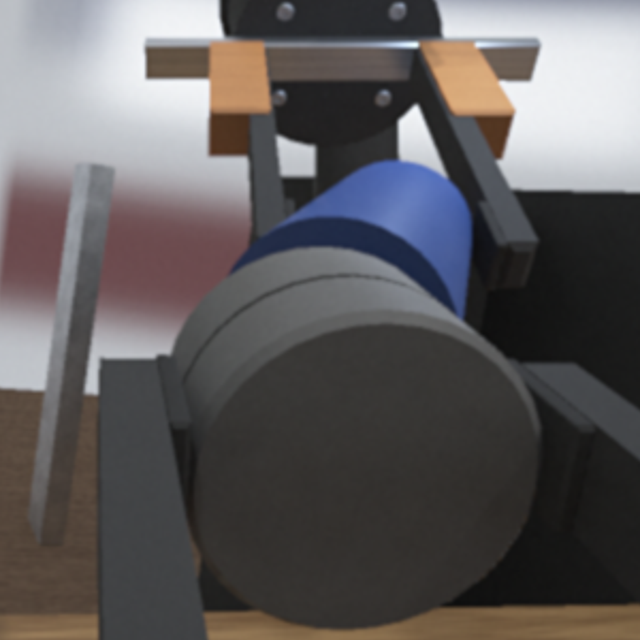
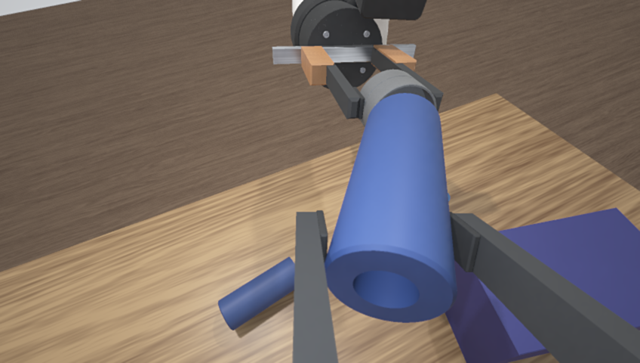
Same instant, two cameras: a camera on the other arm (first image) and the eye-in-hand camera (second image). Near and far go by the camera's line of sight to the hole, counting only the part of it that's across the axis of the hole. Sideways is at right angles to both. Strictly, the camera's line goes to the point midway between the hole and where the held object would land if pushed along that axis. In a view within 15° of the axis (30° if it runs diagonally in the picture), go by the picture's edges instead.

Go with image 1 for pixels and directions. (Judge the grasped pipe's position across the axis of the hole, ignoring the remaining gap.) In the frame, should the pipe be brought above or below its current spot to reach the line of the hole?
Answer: Below
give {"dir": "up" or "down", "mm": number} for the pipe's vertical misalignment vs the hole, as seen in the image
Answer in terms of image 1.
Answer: {"dir": "up", "mm": 1.9}
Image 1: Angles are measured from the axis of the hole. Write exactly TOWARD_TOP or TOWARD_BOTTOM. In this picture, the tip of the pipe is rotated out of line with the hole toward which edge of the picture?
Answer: TOWARD_TOP
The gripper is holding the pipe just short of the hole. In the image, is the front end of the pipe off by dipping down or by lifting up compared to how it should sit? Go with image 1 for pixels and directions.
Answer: up
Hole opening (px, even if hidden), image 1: x=308, y=385
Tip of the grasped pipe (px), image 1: x=330, y=335
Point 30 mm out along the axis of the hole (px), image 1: x=262, y=307
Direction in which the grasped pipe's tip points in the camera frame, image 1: [-0.39, 0.22, -0.90]
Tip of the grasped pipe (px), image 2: x=402, y=127
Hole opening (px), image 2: x=403, y=119
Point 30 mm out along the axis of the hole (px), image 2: x=430, y=149
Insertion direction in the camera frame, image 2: [-0.18, -0.61, 0.77]
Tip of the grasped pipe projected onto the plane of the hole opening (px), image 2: x=392, y=116
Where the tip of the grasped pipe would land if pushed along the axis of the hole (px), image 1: x=357, y=371
